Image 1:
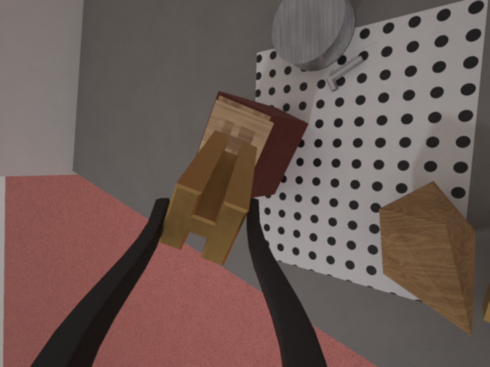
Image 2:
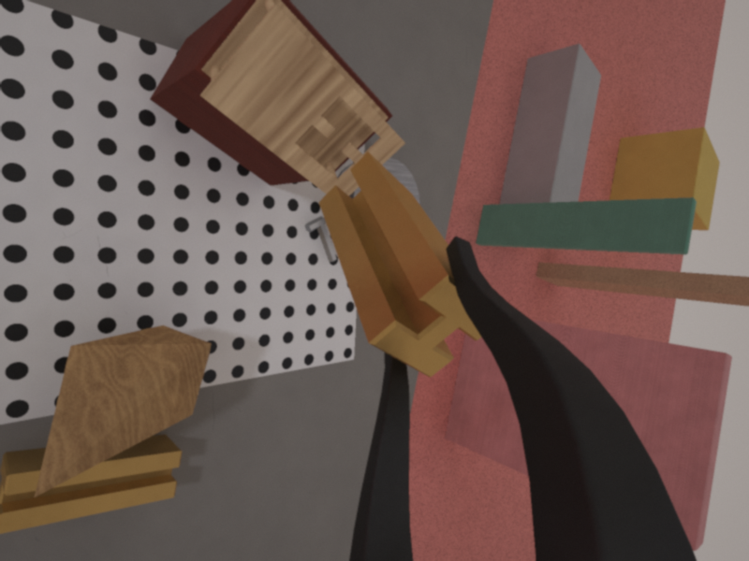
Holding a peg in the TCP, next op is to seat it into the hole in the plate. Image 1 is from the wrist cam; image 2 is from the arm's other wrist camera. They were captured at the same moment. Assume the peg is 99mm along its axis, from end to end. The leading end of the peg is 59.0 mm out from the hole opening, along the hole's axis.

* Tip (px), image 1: (228, 158)
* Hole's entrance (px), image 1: (231, 142)
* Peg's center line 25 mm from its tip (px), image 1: (224, 169)
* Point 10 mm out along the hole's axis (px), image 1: (230, 145)
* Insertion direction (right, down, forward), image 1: [0.00, -0.38, 0.93]
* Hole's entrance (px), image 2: (338, 140)
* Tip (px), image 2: (365, 196)
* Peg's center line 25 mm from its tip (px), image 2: (379, 221)
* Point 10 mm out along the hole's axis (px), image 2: (342, 148)
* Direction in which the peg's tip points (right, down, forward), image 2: [-0.26, -0.61, 0.75]
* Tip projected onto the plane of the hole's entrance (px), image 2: (341, 143)
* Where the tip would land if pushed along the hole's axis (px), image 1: (231, 140)
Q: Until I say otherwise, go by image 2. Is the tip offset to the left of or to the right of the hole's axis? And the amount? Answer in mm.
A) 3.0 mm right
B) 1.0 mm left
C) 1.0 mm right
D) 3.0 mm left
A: C
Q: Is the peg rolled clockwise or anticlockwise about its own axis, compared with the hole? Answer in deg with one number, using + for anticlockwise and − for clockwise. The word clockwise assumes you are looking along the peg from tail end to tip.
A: 0
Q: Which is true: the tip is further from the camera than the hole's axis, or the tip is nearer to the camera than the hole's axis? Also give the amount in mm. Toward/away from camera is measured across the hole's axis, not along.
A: Further, 2.4 mm
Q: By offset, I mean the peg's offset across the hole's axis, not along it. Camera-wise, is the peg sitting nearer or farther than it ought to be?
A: farther
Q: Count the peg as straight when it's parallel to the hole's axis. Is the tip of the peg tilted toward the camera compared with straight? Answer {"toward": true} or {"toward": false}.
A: {"toward": false}
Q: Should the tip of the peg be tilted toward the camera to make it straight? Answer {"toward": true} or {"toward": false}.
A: {"toward": true}
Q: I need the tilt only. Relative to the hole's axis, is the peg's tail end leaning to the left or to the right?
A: Right
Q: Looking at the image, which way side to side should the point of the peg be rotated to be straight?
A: Right
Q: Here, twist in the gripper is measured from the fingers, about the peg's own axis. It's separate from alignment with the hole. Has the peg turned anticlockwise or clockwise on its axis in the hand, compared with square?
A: Clockwise
